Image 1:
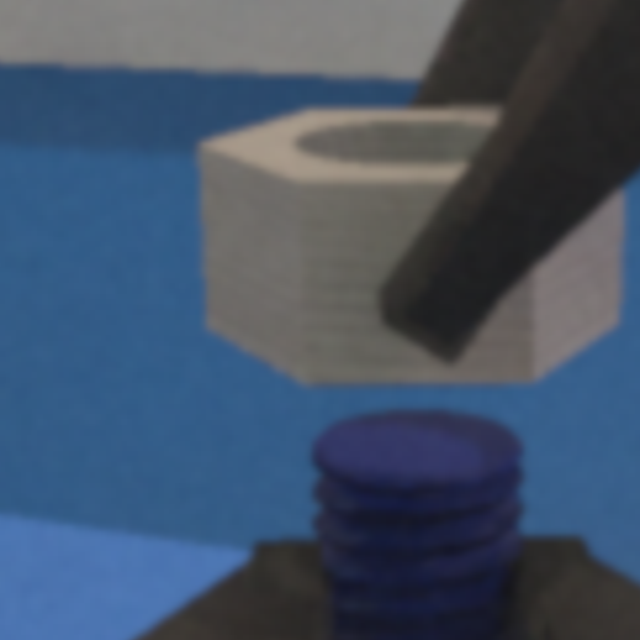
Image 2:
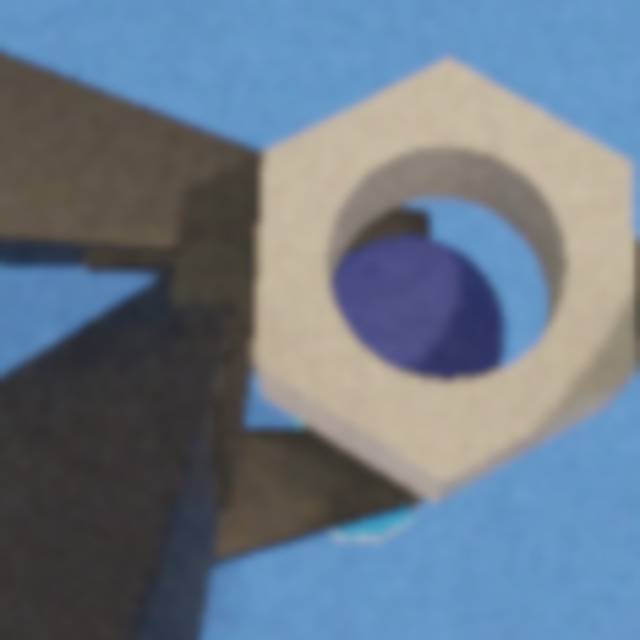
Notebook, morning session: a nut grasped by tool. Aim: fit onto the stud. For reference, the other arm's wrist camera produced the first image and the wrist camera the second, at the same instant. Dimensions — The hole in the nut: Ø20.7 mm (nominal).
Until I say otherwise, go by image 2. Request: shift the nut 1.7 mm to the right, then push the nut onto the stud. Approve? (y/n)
No. That move goes the wrong way. Swing the nut's back end 2° to the right, pivoting on its leading end. Shift the nut 1.7 mm to the left. Then guide it straight on.
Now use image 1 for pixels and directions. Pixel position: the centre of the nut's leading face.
[413, 328]
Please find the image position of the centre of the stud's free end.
[417, 438]
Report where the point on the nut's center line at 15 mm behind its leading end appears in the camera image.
[412, 164]
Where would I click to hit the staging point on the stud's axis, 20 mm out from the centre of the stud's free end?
[416, 222]
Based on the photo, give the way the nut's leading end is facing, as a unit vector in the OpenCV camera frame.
[0.01, 0.94, 0.35]
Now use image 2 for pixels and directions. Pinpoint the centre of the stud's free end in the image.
[411, 327]
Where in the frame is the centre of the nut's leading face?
[437, 304]
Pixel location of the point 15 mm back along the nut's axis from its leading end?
[445, 266]
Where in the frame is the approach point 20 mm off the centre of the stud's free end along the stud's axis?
[428, 282]
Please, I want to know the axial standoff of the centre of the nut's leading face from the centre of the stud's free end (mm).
10.0 mm
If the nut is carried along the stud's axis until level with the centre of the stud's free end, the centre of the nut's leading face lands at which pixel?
[429, 325]
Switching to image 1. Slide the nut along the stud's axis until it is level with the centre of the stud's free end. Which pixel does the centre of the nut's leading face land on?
[413, 432]
